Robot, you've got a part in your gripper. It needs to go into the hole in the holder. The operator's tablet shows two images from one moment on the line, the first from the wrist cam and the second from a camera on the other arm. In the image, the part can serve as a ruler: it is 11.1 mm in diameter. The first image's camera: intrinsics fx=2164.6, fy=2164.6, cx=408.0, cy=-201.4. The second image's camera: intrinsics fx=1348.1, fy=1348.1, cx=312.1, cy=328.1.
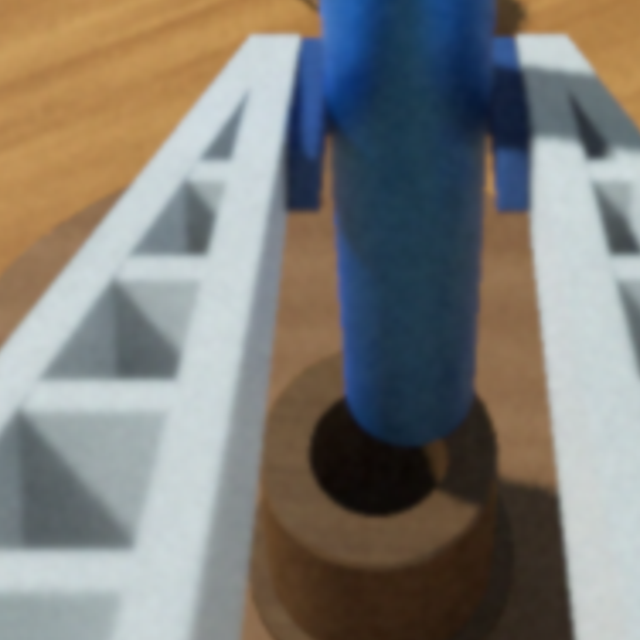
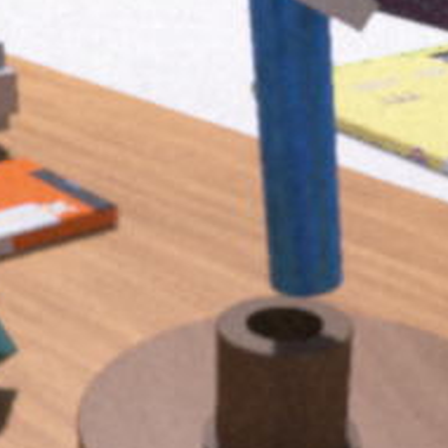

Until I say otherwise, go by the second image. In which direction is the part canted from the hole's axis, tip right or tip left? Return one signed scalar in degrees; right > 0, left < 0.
5

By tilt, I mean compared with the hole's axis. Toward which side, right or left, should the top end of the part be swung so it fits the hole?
right

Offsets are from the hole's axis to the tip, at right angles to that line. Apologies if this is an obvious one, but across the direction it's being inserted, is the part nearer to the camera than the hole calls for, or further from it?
nearer

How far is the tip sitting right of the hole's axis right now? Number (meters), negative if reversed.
0.0030

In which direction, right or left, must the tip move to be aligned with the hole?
left

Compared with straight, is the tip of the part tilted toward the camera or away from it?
The tip is tilted 2° away from the camera.

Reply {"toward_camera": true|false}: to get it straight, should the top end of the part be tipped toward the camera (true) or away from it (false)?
{"toward_camera": false}
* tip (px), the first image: (410, 382)
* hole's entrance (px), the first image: (378, 451)
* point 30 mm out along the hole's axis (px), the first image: (374, 268)
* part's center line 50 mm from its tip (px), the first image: (408, 84)
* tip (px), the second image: (306, 280)
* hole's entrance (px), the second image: (284, 323)
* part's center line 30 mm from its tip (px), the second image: (294, 86)
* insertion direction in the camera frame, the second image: [-0.04, 0.89, 0.45]
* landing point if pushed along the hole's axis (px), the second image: (304, 329)
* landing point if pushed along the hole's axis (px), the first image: (410, 428)

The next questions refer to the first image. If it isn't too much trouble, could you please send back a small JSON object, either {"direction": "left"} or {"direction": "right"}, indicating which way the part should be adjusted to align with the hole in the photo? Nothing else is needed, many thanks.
{"direction": "left"}

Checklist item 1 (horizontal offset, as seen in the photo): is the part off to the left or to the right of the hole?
Right
